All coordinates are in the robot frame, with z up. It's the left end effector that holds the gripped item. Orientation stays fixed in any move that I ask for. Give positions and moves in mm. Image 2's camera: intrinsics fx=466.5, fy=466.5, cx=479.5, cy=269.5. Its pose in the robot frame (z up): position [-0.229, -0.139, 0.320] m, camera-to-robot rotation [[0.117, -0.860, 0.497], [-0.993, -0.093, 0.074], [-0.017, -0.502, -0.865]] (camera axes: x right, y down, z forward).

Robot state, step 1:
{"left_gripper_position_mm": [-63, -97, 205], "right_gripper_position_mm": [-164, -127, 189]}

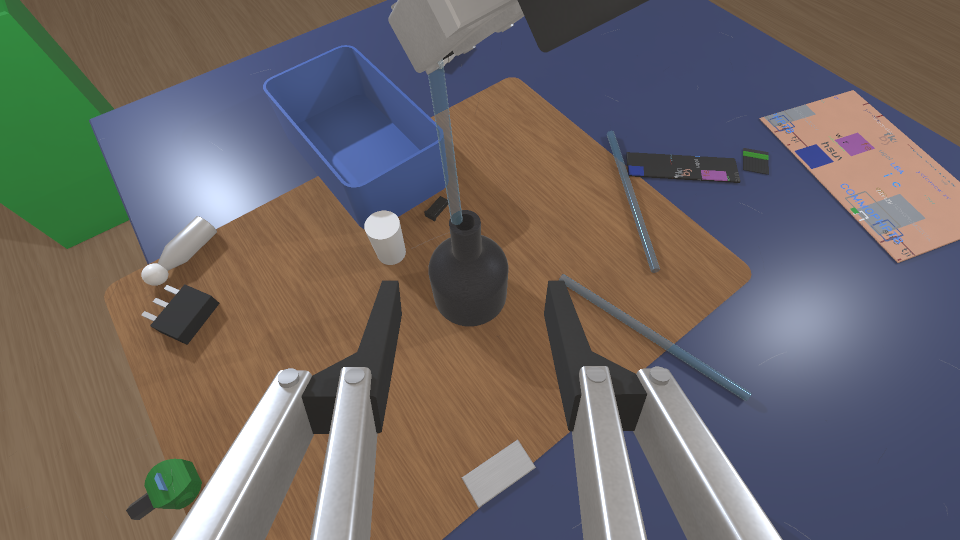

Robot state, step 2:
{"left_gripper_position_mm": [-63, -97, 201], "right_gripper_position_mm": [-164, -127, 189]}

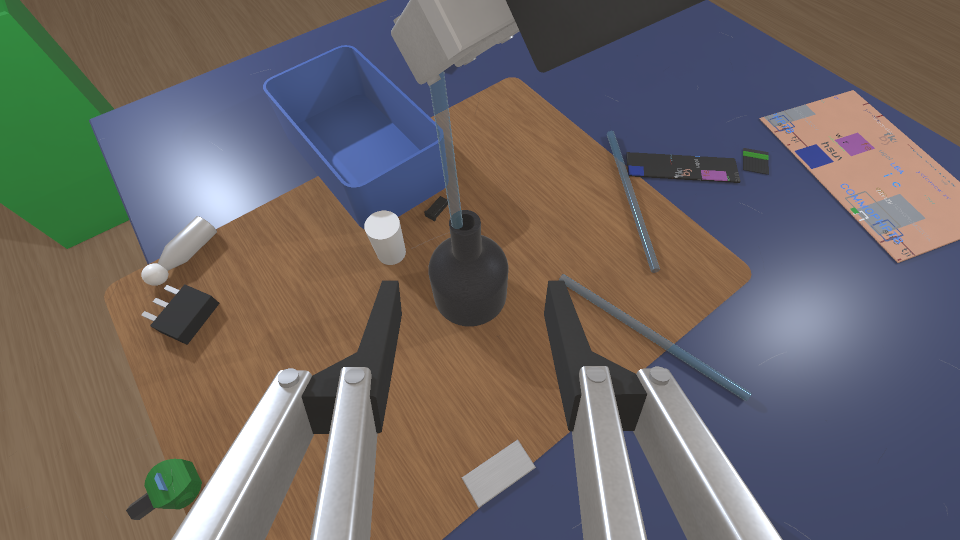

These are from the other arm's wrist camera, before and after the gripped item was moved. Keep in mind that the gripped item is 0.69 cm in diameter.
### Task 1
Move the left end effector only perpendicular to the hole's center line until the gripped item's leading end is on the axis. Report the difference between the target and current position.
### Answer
[2, -4, 0]
